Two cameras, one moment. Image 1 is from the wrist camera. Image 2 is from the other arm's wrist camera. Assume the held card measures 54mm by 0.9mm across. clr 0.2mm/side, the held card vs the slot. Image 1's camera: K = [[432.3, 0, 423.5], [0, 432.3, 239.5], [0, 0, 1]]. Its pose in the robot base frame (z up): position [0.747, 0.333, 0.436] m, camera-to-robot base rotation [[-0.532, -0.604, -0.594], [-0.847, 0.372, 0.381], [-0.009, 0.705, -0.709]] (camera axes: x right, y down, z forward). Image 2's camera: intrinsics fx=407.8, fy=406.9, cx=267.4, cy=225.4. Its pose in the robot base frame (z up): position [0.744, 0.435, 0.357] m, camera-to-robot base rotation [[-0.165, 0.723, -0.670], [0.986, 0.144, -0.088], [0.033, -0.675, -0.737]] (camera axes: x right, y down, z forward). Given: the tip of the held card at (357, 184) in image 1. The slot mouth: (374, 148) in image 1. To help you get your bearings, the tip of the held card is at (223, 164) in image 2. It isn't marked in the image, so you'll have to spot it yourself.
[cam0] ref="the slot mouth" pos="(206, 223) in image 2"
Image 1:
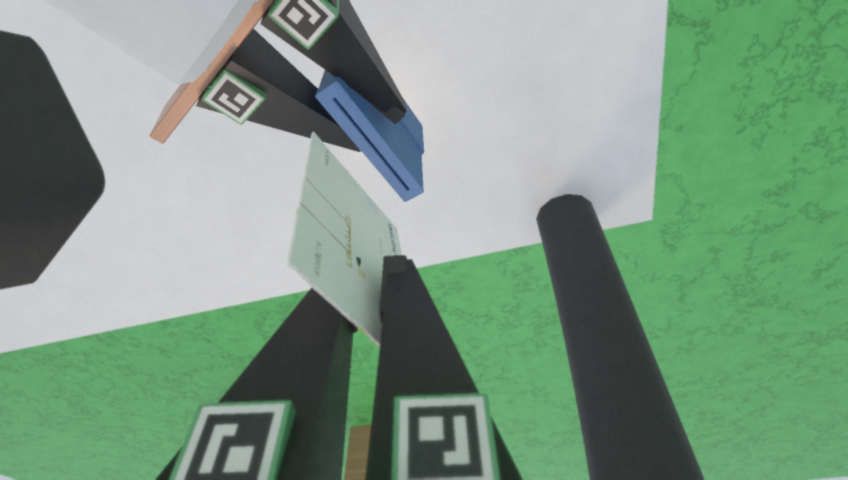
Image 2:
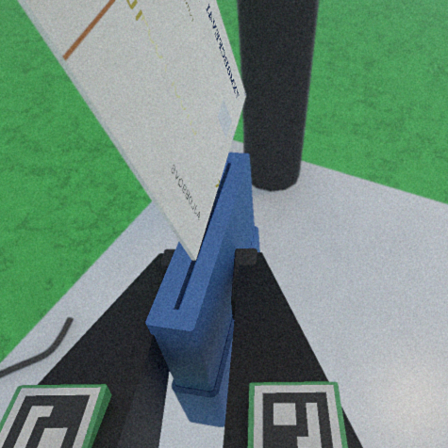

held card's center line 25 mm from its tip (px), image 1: (359, 213)
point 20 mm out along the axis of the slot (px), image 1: (372, 174)
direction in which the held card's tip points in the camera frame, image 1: [-0.15, -0.53, 0.83]
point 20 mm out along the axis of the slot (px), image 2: (195, 166)
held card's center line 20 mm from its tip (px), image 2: (192, 90)
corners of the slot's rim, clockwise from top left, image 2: (226, 163), (230, 164), (179, 304), (174, 303)
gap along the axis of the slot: 0.022 m
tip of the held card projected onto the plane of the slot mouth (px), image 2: (232, 226)
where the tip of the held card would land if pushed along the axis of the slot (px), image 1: (361, 156)
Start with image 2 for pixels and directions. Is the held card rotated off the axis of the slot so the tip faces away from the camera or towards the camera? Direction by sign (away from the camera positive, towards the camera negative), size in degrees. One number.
1
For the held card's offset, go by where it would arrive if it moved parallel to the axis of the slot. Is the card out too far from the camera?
No
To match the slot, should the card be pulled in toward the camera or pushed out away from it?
Pushed out
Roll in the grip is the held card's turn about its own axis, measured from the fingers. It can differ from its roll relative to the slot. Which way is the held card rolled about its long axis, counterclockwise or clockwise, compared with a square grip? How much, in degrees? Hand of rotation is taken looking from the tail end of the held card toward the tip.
31° counterclockwise
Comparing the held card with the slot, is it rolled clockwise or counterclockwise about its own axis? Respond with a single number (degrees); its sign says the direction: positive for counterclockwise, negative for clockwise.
0
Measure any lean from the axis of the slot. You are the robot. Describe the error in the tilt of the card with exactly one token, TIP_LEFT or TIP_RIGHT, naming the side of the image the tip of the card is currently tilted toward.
TIP_RIGHT
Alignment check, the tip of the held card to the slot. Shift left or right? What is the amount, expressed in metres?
0.007 m left
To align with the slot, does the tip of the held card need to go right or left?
left
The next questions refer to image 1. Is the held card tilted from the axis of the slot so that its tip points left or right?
left
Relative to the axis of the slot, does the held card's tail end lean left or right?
right
